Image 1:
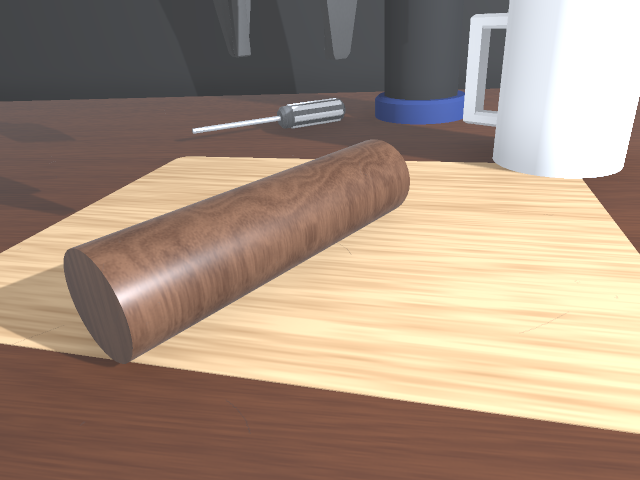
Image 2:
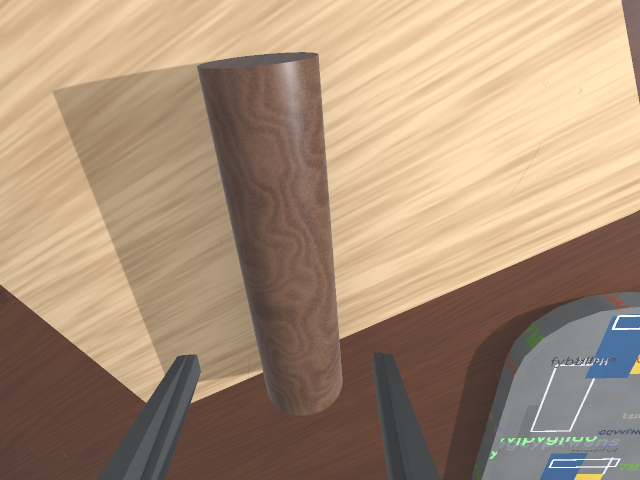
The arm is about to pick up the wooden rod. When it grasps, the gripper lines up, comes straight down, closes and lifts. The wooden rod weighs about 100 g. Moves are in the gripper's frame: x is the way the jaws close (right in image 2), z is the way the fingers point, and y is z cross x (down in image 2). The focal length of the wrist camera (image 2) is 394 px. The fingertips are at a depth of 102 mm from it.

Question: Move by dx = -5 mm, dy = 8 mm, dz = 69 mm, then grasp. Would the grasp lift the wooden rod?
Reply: Yes.

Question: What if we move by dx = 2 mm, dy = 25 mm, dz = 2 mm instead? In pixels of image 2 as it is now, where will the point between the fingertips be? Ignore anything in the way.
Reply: (297, 415)
